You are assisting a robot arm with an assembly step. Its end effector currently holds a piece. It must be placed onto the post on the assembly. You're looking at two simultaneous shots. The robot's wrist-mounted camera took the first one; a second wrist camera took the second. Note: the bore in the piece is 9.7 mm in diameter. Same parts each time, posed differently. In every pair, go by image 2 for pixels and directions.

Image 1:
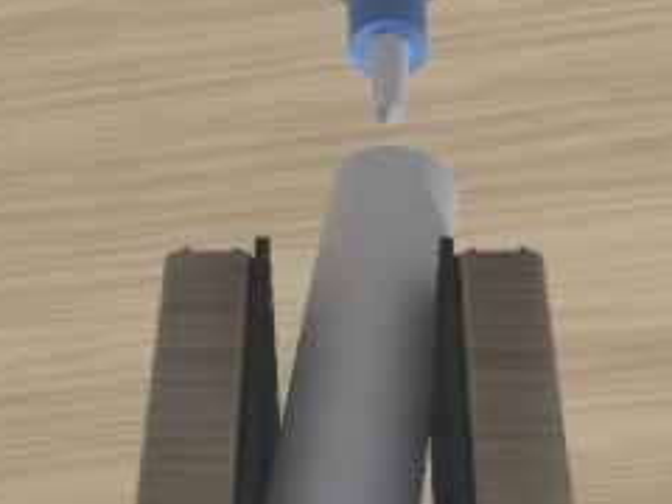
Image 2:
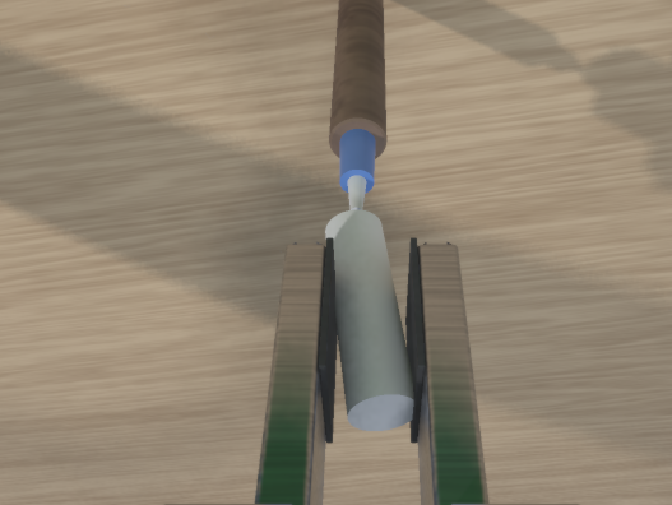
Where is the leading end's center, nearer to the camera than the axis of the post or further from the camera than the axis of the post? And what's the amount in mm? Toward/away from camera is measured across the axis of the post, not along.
2.4 mm nearer
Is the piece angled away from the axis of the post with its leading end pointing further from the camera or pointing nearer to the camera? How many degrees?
0°
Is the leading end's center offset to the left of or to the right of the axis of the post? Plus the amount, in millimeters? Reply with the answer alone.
0.5 mm left
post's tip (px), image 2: (356, 211)
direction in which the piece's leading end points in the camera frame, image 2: [-0.13, -0.71, 0.69]
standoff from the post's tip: 7.5 mm

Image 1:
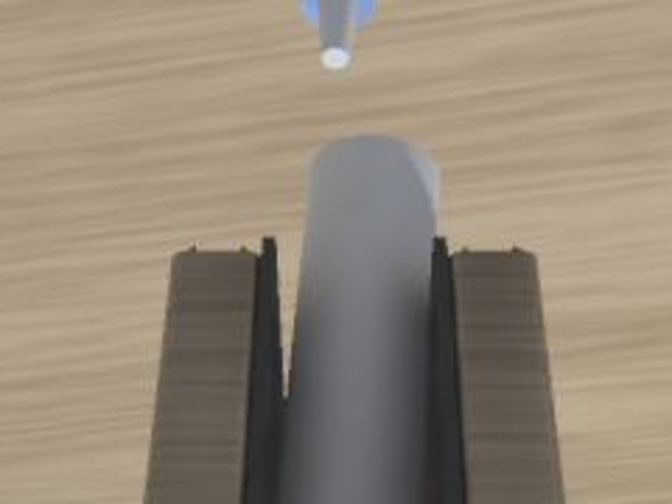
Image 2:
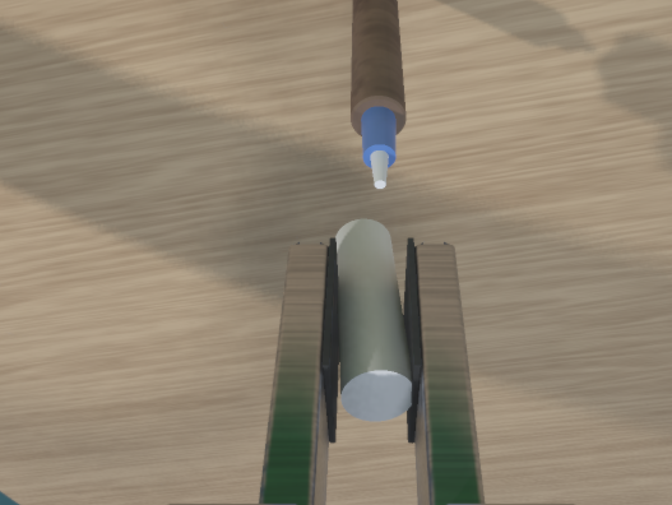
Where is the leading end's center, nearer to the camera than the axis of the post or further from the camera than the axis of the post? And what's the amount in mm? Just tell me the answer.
0.6 mm further
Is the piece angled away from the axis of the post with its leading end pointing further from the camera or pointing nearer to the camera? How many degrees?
12° further
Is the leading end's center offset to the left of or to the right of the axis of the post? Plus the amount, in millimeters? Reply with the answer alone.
3.9 mm left
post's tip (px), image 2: (380, 184)
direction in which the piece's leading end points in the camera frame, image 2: [-0.07, -0.56, 0.82]
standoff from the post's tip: 16.4 mm

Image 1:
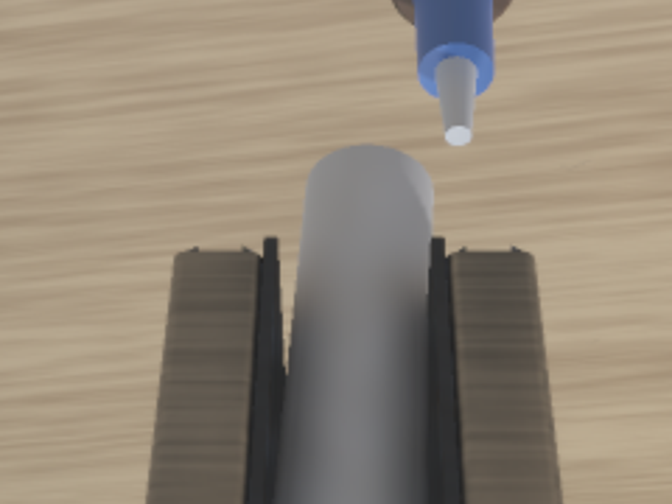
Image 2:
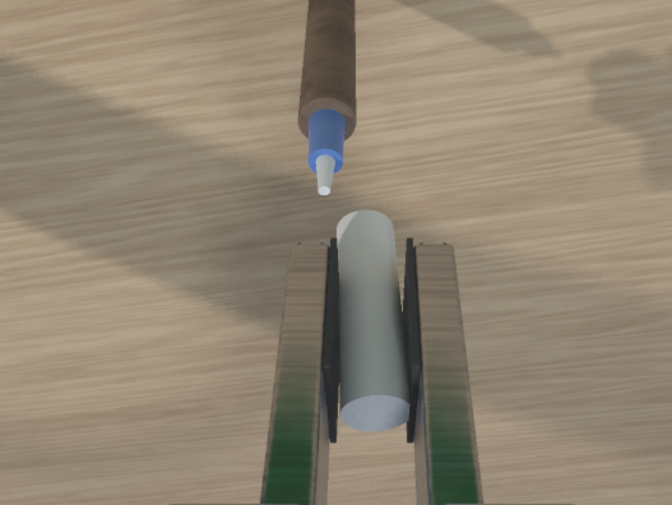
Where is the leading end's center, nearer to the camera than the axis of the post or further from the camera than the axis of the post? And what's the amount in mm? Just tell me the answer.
1.7 mm further
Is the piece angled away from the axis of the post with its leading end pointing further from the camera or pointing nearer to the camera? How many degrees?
0°
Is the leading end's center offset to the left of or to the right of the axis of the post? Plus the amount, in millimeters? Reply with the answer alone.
8.4 mm right
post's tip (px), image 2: (324, 190)
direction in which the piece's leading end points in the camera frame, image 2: [-0.05, -0.71, 0.70]
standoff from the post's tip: 9.4 mm

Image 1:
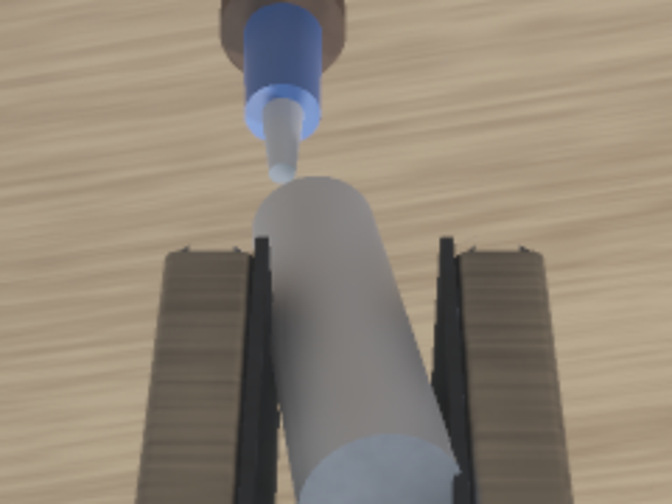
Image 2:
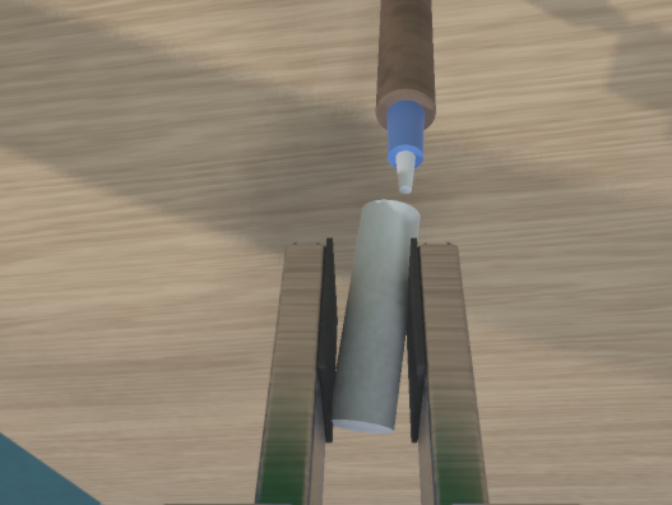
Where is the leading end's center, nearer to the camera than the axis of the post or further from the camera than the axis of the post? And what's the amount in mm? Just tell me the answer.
1.1 mm nearer
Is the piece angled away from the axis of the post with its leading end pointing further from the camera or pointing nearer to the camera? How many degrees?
14° nearer
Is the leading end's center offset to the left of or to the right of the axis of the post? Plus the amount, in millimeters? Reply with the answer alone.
2.8 mm left
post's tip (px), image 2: (405, 189)
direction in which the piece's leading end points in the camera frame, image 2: [0.14, -0.90, 0.42]
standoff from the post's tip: 7.1 mm
